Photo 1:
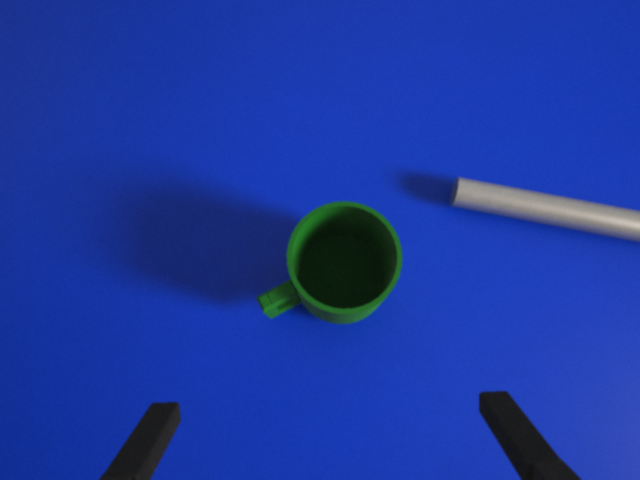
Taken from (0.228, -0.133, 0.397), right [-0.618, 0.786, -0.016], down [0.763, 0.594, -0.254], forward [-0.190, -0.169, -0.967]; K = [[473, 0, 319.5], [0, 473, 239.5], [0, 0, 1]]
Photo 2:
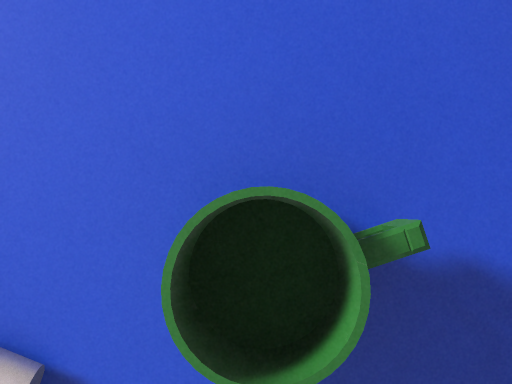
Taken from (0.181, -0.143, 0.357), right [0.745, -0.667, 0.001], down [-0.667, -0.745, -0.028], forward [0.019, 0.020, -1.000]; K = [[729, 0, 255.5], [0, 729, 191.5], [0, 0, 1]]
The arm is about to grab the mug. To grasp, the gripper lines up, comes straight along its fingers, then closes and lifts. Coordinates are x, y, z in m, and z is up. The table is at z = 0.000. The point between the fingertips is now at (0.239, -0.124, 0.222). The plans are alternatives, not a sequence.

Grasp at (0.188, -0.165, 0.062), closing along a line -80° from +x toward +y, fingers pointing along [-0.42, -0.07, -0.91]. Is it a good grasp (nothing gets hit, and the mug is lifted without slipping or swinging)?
Yes

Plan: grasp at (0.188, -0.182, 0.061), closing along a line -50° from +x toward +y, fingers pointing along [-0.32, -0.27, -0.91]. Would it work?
No.

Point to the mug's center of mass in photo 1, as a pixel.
(335, 272)

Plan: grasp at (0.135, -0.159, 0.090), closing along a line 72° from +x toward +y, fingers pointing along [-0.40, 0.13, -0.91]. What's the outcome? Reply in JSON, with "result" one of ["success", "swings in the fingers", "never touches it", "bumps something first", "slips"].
{"result": "never touches it"}

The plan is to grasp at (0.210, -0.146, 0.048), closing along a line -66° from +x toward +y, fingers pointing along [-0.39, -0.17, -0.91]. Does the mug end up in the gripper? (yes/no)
no

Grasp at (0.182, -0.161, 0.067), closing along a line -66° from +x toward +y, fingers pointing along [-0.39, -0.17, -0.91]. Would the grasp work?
Yes.

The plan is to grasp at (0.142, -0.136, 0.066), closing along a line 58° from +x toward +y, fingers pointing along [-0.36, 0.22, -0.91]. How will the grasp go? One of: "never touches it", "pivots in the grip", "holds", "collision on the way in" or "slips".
slips

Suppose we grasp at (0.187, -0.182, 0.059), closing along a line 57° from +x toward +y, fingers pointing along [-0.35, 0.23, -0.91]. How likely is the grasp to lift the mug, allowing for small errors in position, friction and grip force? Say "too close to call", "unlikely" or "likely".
likely

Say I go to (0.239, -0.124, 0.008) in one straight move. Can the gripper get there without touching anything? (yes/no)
yes

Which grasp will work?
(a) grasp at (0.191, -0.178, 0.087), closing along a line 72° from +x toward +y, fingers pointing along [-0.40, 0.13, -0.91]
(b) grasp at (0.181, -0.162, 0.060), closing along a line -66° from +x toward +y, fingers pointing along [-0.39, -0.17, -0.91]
(b)

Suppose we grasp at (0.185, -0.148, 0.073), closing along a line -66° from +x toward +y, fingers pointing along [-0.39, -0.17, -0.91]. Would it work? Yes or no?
No
